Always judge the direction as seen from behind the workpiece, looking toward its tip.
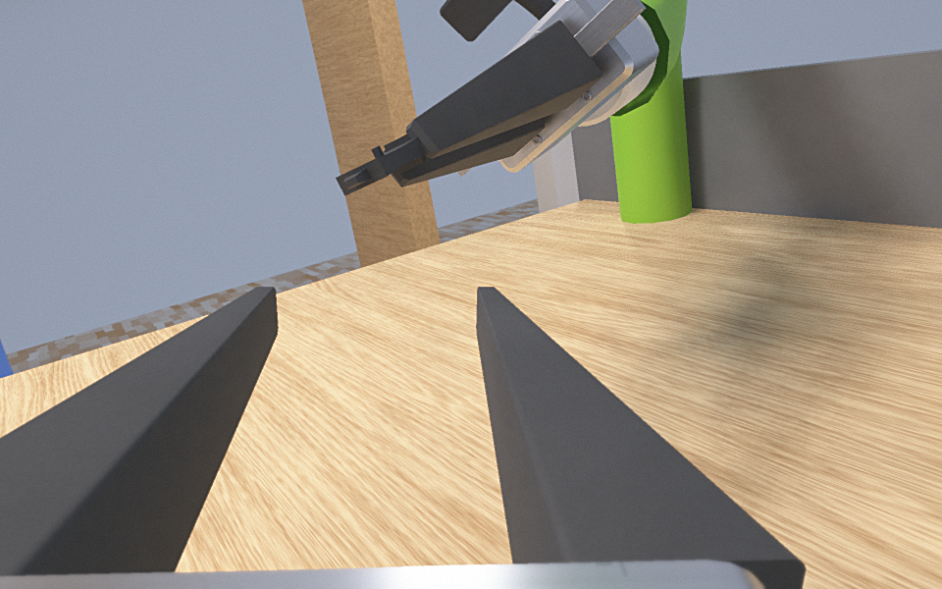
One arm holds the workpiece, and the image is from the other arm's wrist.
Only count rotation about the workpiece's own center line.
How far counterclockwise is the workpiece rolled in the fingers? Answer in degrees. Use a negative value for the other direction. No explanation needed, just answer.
17
